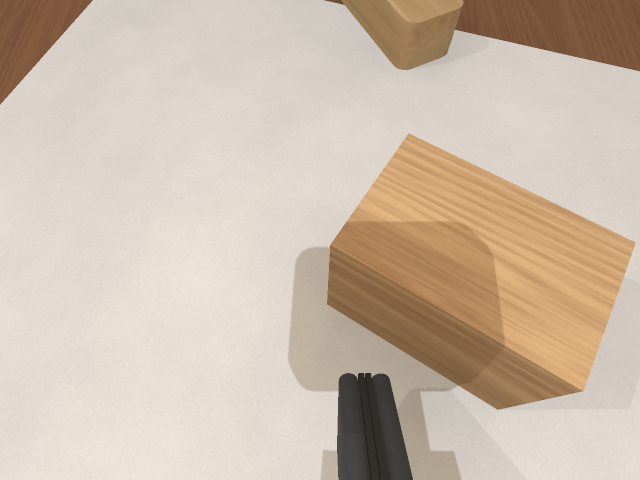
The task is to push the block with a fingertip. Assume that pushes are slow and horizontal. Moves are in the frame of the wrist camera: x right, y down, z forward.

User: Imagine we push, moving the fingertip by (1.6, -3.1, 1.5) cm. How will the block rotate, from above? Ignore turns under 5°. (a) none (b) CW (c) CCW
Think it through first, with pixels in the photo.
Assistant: The push goes from (362, 414) to (415, 273).
In the photo, it goes mostly up.
The center of mass is at (455, 278).
The push's line passes left of the center of mass.
Pushing up, left of the center of mass, turns it clockwise.
Answer: b

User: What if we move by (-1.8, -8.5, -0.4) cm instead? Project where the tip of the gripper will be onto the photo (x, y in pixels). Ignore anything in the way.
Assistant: (282, 37)
